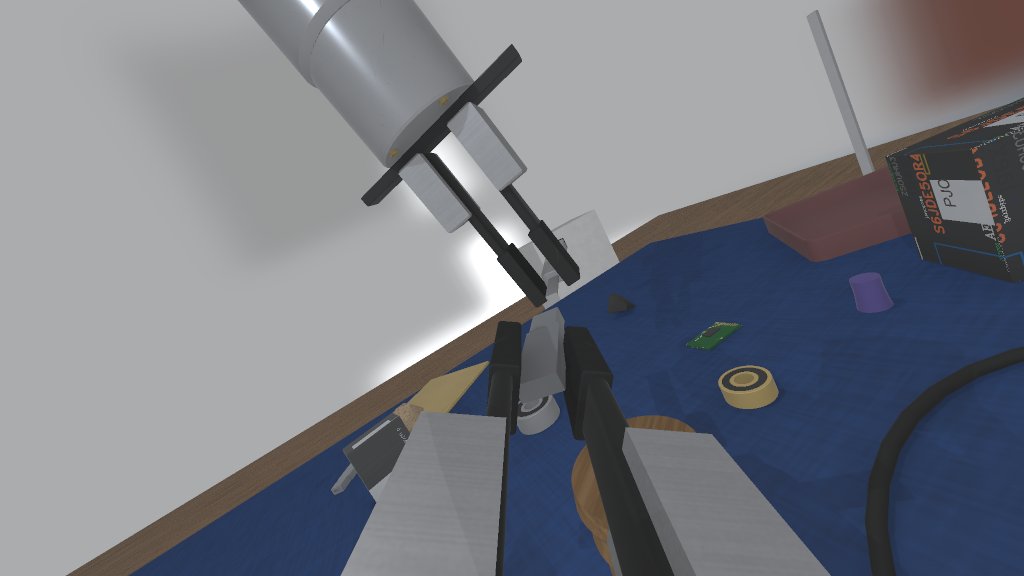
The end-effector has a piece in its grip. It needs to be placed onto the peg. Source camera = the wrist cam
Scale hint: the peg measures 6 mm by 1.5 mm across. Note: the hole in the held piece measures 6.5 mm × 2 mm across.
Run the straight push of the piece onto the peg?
Yes. It's lined up and straight, so slide it straight on.
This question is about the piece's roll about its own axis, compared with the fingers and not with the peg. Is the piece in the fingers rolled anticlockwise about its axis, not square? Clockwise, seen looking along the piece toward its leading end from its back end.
yes
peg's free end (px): (551, 295)
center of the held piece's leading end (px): (548, 318)
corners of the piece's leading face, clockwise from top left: (532, 316), (557, 306), (564, 321), (539, 330)
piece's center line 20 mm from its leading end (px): (545, 340)
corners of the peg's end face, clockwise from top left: (545, 296), (556, 292), (557, 294), (546, 299)
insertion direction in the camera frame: [0.15, -0.34, 0.93]
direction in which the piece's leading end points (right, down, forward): [0.16, -0.34, 0.93]
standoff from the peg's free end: 27 mm
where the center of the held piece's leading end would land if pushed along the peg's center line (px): (551, 296)
